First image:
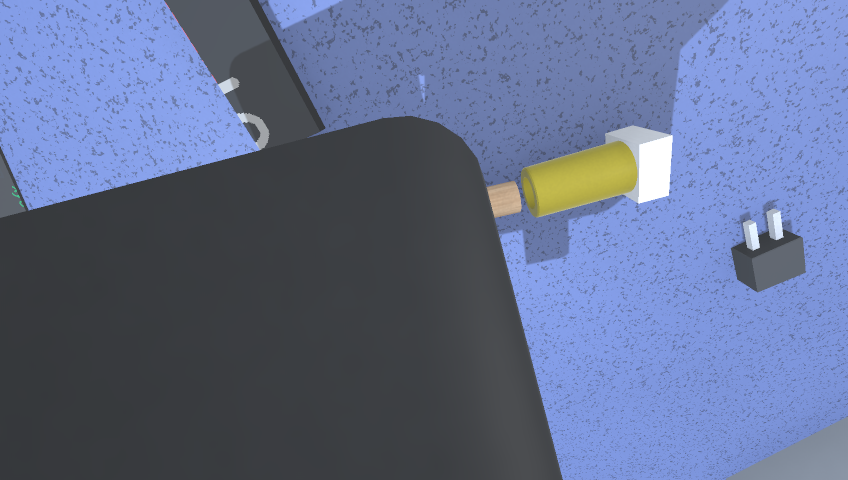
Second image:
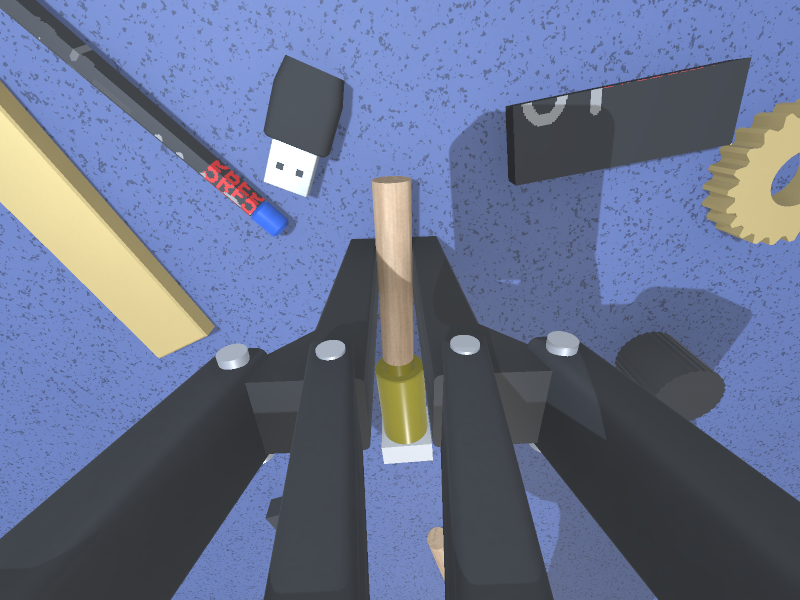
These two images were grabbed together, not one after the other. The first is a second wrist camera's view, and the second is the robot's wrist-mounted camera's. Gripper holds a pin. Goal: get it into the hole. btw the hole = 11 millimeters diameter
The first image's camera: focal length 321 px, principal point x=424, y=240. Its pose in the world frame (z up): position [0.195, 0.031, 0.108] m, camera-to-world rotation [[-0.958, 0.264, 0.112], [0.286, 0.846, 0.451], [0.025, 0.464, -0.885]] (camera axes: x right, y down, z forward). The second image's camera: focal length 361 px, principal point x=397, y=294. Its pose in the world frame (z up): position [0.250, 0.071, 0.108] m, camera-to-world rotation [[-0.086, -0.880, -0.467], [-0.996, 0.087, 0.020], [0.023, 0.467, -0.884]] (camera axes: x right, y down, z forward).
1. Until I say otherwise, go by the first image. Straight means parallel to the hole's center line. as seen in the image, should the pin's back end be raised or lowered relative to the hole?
it should be lowered.
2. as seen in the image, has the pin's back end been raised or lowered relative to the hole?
it's been raised.
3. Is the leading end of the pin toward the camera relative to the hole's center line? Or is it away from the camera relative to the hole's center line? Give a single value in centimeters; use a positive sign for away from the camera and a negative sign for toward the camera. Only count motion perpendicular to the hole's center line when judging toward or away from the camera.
0.01
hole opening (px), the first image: x=528, y=193
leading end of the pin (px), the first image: x=516, y=196
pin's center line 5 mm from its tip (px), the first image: x=501, y=200
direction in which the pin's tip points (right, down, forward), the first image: [0.97, -0.22, -0.09]
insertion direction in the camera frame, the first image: [0.96, -0.26, -0.11]
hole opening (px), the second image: x=399, y=365
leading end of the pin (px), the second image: x=398, y=356
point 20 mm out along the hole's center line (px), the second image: x=394, y=316
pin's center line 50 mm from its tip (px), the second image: x=392, y=210
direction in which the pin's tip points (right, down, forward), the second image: [0.03, 0.88, 0.47]
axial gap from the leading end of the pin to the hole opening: 0.40 cm
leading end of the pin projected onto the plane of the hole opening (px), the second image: x=399, y=365
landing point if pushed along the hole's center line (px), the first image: x=528, y=193
